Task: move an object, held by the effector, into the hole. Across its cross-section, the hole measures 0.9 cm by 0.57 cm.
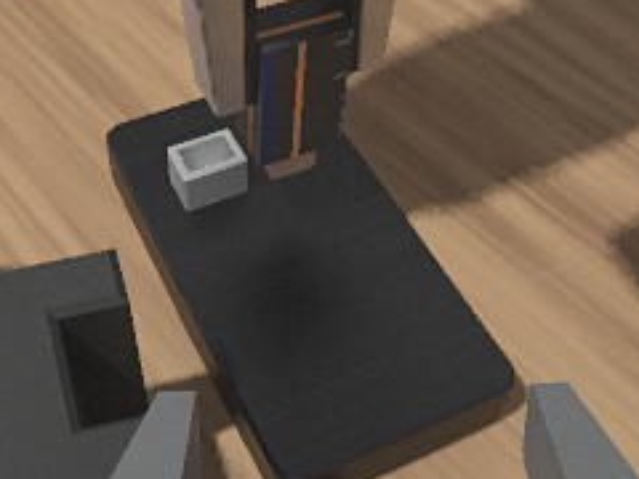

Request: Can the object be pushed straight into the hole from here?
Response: Not yet. Shift the object 13.8 mm left and 7.2 mm away from the camera. Then slide it straight in.
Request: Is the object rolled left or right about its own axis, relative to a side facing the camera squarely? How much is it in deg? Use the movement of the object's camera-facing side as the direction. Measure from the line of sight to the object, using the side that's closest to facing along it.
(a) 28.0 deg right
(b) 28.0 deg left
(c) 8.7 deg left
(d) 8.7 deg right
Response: a
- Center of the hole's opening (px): (206,153)
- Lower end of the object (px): (286,166)
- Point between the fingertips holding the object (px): (290,71)
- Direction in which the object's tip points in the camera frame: [-0.04, 0.77, 0.63]
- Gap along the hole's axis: 3.9 mm
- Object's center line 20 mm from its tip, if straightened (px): (287,79)
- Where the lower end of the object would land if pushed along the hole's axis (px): (286,181)
